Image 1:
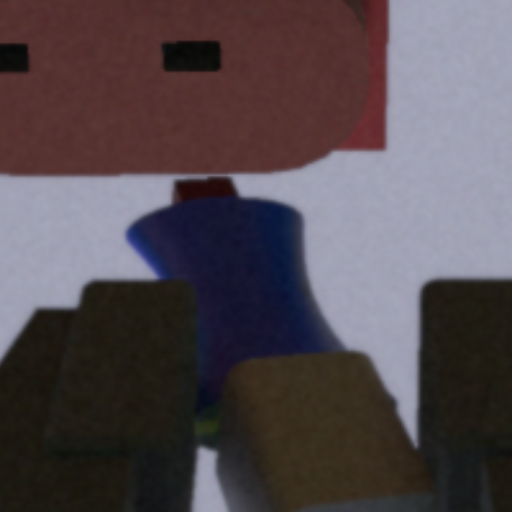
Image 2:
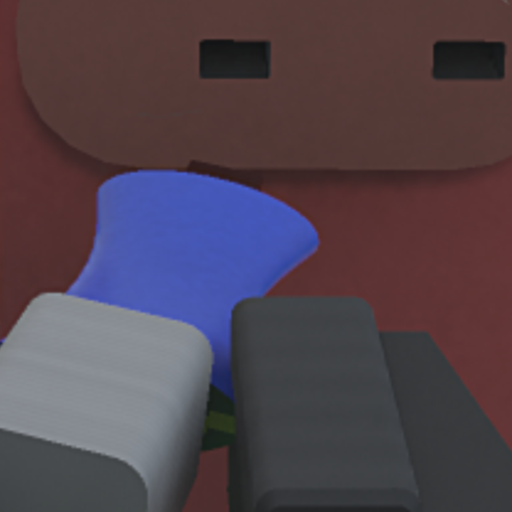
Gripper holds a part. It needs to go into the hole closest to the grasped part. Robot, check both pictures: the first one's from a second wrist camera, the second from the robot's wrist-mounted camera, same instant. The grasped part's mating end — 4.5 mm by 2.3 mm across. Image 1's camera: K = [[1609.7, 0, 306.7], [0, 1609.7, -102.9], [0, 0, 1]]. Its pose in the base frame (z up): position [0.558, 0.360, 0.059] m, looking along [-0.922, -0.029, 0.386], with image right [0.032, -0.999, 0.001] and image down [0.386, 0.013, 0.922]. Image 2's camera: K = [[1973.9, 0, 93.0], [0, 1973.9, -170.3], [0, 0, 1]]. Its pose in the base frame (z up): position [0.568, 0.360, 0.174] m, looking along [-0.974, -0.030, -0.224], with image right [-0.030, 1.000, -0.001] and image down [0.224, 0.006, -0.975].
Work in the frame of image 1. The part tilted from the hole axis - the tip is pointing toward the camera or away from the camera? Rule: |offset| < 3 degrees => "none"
none
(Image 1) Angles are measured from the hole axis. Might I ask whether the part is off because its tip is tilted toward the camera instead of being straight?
No
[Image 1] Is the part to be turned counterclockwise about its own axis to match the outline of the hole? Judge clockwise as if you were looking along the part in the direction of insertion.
yes
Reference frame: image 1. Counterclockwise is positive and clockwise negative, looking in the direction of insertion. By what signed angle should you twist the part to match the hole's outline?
+6.3°
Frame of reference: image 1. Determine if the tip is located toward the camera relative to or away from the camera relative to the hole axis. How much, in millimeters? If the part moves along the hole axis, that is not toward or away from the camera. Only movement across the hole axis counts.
0.5 mm toward
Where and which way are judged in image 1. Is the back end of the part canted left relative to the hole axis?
no
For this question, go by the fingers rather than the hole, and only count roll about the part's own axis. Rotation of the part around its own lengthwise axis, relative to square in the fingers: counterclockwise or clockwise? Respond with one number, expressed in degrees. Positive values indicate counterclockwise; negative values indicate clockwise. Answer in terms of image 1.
-6.3
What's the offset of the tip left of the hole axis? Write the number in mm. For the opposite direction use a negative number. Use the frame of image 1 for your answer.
-1.7
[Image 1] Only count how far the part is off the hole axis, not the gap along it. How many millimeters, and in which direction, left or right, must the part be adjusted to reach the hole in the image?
1.7 mm, left
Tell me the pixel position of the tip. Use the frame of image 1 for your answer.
[200, 190]
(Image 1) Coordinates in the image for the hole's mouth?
[191, 56]
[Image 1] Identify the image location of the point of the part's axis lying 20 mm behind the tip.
[268, 354]
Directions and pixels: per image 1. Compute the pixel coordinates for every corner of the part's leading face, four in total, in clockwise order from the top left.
[172, 178], [231, 175], [228, 202], [170, 205]
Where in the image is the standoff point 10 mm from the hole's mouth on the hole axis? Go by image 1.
[185, 114]
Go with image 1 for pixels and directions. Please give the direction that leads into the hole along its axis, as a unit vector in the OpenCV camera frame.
[-0.02, -0.39, 0.92]
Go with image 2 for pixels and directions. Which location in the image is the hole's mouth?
[234, 59]
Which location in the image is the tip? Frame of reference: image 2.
[225, 183]
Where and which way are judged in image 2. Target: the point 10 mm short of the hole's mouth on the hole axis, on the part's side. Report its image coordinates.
[242, 109]
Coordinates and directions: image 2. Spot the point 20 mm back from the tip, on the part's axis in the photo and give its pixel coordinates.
[143, 334]
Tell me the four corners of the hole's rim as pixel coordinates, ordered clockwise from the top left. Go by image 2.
[199, 39], [271, 40], [270, 79], [198, 78]
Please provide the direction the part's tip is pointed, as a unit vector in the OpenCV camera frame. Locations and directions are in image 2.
[0.27, -0.22, 0.94]
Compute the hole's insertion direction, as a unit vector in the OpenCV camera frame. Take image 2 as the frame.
[0.02, -0.22, 0.97]
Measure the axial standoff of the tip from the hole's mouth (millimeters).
21.7
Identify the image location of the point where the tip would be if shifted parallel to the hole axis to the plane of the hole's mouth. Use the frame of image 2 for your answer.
[211, 63]
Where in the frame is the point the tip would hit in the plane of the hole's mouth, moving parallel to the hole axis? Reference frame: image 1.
[210, 53]
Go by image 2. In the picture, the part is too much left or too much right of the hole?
Too much left
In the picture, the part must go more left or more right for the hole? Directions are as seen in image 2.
More right
